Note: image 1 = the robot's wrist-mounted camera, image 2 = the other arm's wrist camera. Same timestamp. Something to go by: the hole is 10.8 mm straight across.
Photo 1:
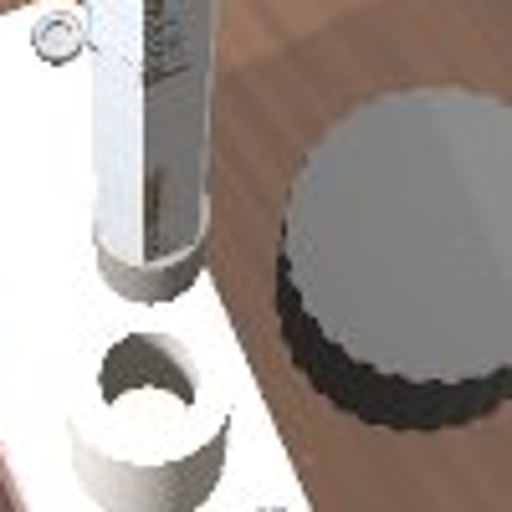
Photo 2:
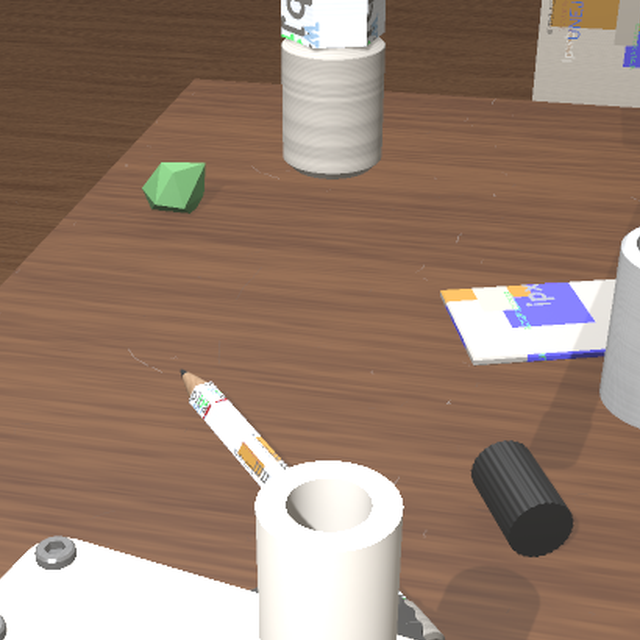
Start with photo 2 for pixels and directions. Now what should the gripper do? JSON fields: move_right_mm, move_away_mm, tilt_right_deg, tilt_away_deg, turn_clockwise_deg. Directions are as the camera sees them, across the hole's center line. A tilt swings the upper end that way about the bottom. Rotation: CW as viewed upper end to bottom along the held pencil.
{"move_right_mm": 0.0, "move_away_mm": 0.0, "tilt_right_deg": 0, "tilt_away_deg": 0, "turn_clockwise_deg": 0}
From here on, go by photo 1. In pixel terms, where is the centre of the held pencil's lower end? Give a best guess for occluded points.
[150, 254]
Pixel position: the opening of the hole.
[148, 379]
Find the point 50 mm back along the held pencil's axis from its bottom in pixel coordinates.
[152, 56]
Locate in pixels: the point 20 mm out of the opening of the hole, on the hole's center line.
[149, 328]
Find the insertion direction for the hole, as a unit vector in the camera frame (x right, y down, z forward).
[0.02, 0.13, 0.99]
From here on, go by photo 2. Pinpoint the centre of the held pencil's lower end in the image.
[332, 164]
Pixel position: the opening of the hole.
[329, 504]
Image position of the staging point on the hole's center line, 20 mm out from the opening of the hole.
[330, 366]
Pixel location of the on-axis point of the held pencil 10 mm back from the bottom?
[333, 69]
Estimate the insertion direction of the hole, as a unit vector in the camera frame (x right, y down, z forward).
[0.01, 0.85, 0.52]
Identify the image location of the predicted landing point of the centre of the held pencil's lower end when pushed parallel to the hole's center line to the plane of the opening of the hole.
[329, 504]
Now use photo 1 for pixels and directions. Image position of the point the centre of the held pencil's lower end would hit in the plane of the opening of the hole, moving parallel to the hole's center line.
[148, 379]
